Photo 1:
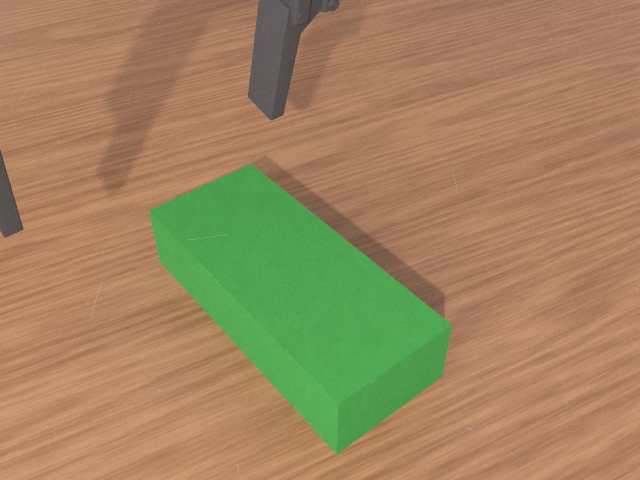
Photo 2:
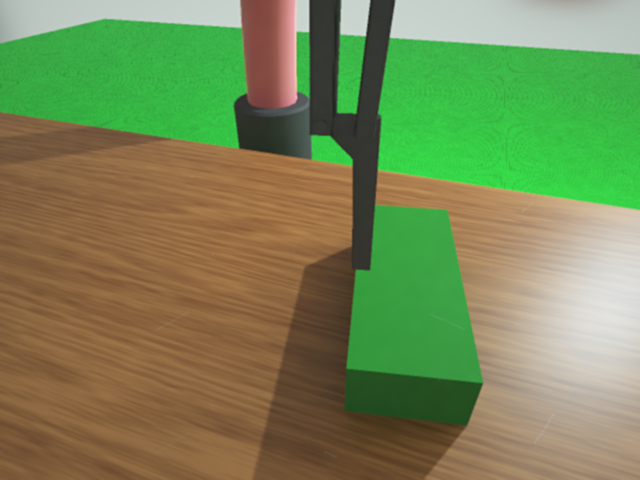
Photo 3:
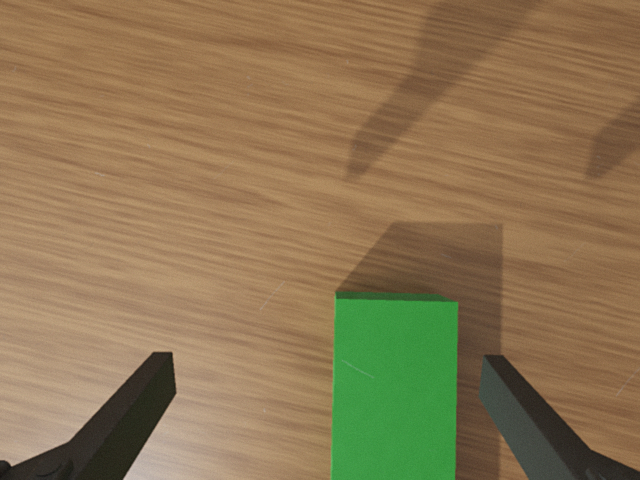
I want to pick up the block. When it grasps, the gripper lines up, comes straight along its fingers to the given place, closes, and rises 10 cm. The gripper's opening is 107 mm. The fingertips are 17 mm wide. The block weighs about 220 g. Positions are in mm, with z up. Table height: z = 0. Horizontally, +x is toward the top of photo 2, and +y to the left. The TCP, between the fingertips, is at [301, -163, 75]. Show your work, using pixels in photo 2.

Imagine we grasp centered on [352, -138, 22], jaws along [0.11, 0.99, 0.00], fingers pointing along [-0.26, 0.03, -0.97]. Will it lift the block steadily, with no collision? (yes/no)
Open fingertips: [311, 277] and [505, 290]
Their height above the table: 22 mm
Way in: clear.
The fingers overlap it by 13 mm from their tips.
Width at the pads: 55 mm
Once gripped, the pads press on it head-on.
Weight: about 220 g
Center of mass: [404, 293]
The pads can hold that.
Answer: yes
